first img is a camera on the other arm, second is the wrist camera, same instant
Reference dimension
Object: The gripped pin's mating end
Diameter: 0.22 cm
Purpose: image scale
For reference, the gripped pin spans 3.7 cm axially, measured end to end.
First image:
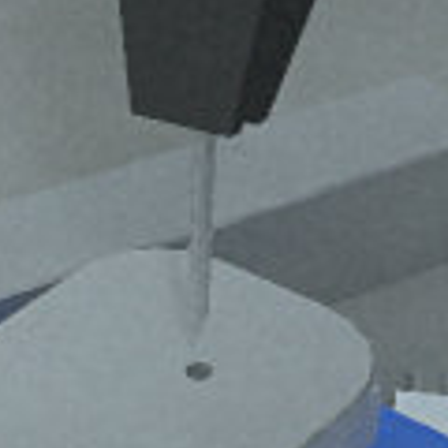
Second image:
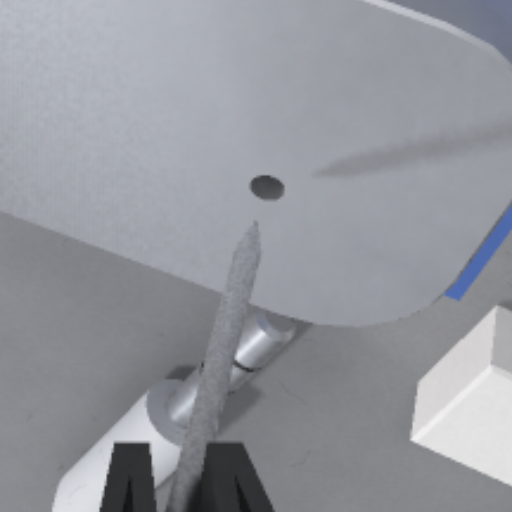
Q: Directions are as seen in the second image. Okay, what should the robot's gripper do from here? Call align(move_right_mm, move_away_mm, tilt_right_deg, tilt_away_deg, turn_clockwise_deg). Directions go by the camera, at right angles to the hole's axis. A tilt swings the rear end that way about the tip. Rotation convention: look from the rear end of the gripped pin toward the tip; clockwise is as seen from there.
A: align(0.2, 0.2, 0, 0, 0)
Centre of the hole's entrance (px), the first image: (199,371)
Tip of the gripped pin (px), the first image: (197,338)
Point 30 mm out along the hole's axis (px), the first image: (207,126)
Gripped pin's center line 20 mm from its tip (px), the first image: (202,176)
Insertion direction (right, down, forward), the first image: [0.05, 0.78, 0.62]
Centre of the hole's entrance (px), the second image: (267,188)
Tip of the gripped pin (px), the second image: (255,222)
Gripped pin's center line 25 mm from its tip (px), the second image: (193,461)
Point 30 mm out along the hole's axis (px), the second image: (196,469)
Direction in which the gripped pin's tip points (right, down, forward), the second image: [0.29, -0.70, 0.66]
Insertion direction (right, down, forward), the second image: [0.29, -0.70, 0.66]
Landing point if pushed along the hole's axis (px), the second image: (265,185)
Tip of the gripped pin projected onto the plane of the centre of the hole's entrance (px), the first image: (196,371)
